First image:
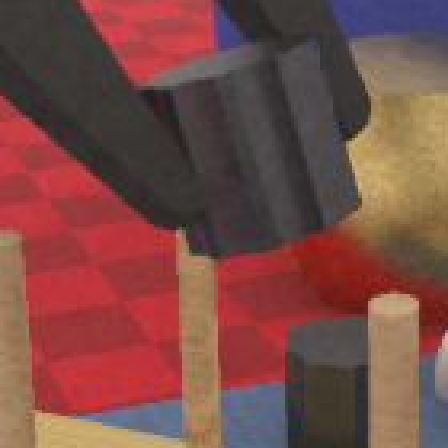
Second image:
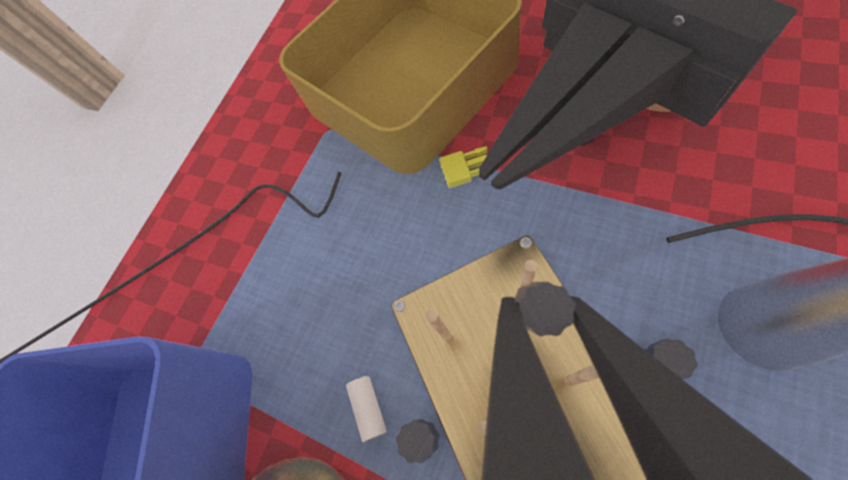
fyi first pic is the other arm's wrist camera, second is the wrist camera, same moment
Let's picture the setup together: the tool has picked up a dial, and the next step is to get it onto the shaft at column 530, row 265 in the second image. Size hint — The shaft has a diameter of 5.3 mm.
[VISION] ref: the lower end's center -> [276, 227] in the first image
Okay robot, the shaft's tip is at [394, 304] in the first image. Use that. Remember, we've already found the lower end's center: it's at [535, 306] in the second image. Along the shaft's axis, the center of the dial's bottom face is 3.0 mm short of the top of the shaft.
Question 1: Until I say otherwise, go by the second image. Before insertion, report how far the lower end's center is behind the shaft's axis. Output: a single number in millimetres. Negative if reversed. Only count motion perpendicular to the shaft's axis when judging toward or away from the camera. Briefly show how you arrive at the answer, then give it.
The second image: lower end at [535, 306], shaft at [530, 265]
The first image: lower end at [276, 227], shaft at [394, 304]
Let g be the gap along the axis, d the offset away from the second image's camera, and s the offset to the right in the second image
s ≈ 6.2 mm
In the second image it looks -15.8 mm out along the axis: 0.33 g + 0.94 d - 0.05 s = -15.8
In the first image it looks 8.3 mm out along the axis: 0.91 g - 0.38 d - 0.18 s = 8.3
Solving: g = 3.0 mm, d = -17.5 mm
Final answer: -17.5
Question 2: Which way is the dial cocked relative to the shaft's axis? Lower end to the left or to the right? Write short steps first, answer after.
Lower end at [535, 306]
10 mm back along its center line: [541, 307]
If it were straight, that would be at [537, 300]
The difference has a component of 5.3 px to the right
At about 2.74 px/mm, that's 5.3 / 2.74 = 1.9 mm
Its upper end leans asin(1.9 / 10) = 11° that way, so its lower end points to the left
Final answer: left
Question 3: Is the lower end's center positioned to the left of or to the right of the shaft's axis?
right
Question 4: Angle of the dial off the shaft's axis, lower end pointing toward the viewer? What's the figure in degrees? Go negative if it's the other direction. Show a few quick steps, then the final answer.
Lower end at [535, 306]
10 mm back along its center line: [541, 307]
If it were straight, that would be at [537, 300]
The difference has a component of 5.9 px toward the viewer
At about 2.53 px/mm, that's 5.9 / 2.53 = 2.3 mm
Its upper end leans asin(2.3 / 10) = 13° that way, so its lower end points away from the viewer
Final answer: -13
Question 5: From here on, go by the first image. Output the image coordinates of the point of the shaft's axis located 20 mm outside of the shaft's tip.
[395, 121]
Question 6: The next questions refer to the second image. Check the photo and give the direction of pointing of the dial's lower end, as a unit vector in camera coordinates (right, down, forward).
[0.07, 0.10, 0.99]
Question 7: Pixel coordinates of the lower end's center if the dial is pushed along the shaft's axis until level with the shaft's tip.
[535, 308]
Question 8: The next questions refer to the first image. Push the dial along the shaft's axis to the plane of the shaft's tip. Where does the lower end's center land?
[277, 252]
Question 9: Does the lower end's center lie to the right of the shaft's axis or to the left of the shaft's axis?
left
